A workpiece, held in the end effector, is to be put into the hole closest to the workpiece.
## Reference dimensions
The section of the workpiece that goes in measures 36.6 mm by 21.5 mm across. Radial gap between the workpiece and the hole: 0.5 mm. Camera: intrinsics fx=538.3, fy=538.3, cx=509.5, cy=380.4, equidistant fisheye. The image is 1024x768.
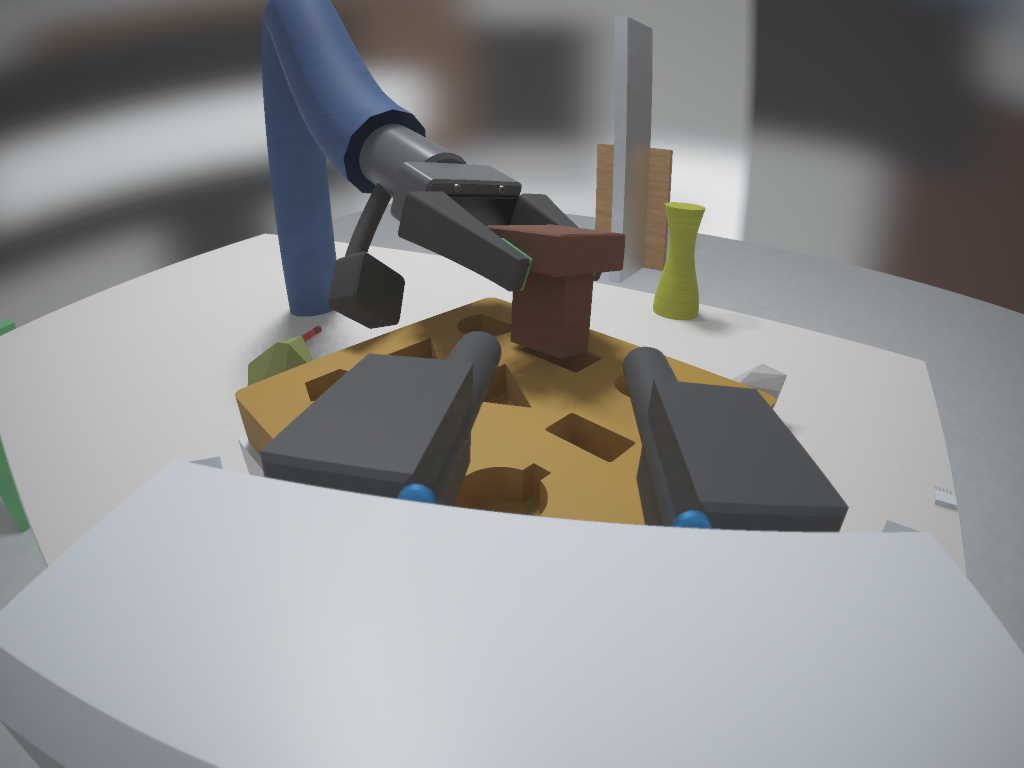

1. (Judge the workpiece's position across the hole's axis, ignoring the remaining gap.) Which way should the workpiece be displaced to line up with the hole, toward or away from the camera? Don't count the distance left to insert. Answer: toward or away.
toward
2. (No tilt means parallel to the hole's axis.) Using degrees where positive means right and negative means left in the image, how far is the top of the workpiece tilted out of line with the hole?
3°
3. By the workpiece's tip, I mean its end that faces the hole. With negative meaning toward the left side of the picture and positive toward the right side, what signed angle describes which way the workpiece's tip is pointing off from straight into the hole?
-3°
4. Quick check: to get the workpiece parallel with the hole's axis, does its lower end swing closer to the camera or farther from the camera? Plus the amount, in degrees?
farther, 8 degrees
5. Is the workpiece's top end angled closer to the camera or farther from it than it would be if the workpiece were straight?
It's angled farther from the camera.
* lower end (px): [548, 346]
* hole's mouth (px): [561, 353]
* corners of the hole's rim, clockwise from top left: [521, 349], [548, 337], [602, 357], [575, 371]
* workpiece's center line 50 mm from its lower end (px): [554, 253]
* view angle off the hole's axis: 64 degrees
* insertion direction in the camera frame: [0.02, 0.88, 0.48]
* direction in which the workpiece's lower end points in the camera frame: [-0.04, 0.94, 0.35]
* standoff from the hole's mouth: 3 mm
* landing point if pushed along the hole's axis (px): [548, 351]
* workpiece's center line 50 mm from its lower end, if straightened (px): [549, 255]
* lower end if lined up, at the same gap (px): [561, 348]
